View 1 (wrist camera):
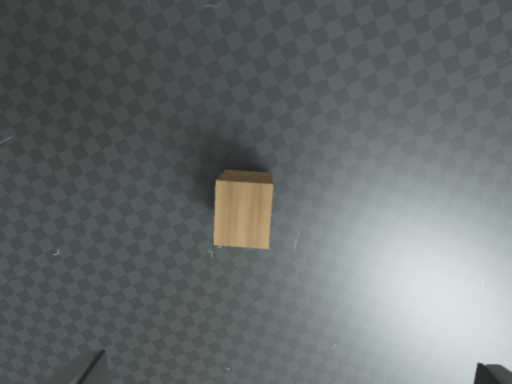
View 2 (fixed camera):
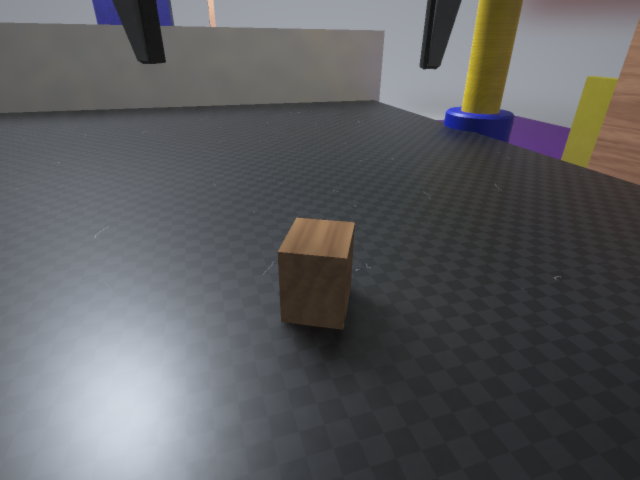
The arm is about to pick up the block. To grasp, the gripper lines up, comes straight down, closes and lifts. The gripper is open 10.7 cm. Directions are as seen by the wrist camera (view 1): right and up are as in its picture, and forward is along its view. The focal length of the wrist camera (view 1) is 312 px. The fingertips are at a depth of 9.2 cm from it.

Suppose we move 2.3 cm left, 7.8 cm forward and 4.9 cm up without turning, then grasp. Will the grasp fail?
No.

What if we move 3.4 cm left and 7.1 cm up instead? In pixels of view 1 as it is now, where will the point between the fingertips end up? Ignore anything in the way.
(173, 130)

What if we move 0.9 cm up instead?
(287, 342)
